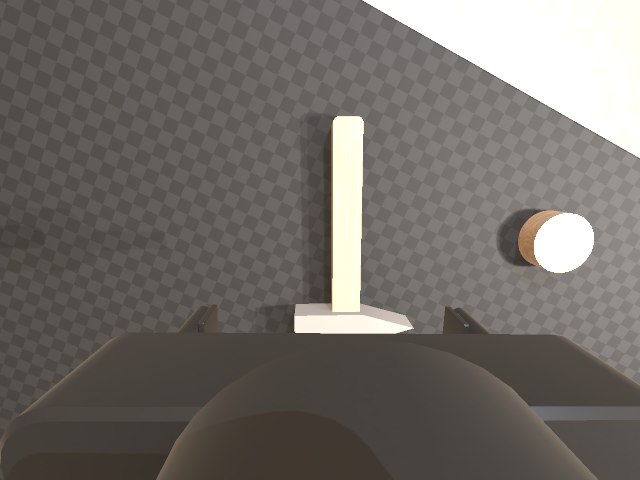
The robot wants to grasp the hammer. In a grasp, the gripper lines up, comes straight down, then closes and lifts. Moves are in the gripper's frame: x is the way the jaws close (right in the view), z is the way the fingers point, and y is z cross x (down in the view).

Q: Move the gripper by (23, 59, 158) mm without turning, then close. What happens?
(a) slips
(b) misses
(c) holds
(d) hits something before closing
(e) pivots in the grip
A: c
